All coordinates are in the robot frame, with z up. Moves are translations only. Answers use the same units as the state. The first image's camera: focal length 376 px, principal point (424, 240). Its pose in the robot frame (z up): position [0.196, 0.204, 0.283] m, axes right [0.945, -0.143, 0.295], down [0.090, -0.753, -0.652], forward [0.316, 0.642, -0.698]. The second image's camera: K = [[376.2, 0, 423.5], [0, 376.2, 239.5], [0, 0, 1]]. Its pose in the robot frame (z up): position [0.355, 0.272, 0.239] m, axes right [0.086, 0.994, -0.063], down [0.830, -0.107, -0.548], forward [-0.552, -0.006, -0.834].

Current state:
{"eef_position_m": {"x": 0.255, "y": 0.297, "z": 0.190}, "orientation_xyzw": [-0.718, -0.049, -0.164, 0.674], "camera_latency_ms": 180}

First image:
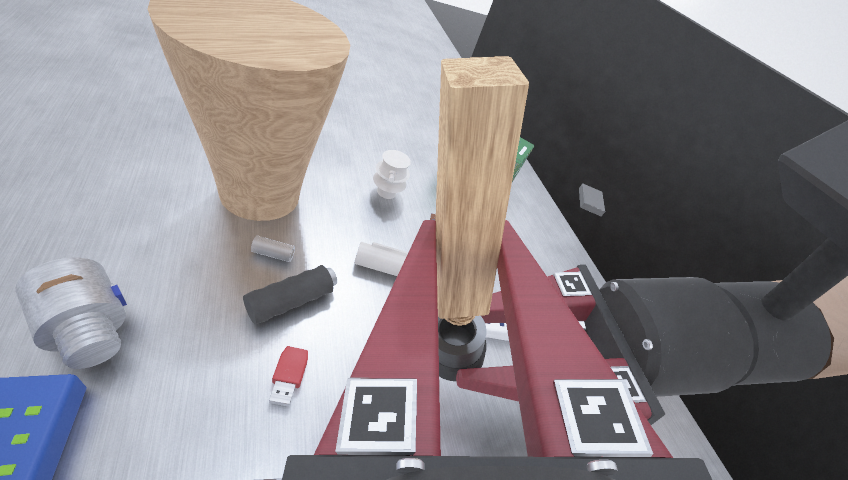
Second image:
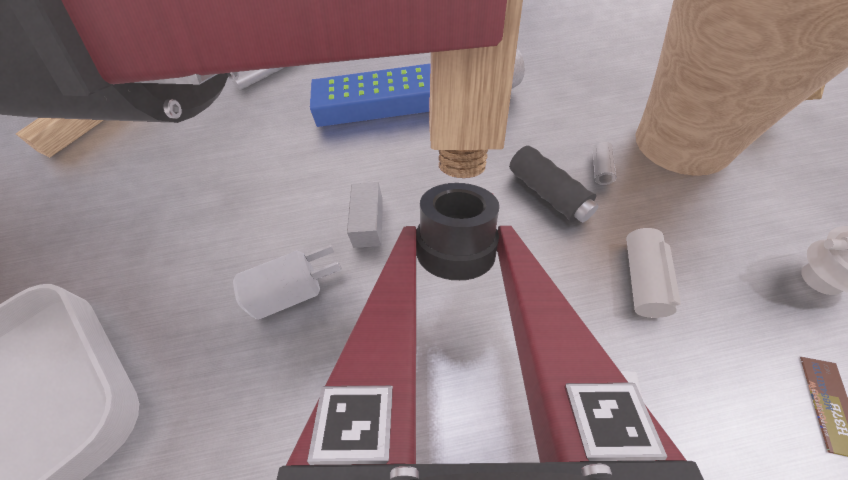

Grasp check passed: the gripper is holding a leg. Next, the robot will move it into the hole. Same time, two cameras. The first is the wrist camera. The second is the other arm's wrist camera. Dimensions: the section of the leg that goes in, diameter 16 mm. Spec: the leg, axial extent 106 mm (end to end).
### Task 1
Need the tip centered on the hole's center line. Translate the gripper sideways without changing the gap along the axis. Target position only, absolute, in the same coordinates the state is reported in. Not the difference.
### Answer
{"x": 0.255, "y": 0.297, "z": 0.190}
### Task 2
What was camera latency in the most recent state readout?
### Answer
180 ms
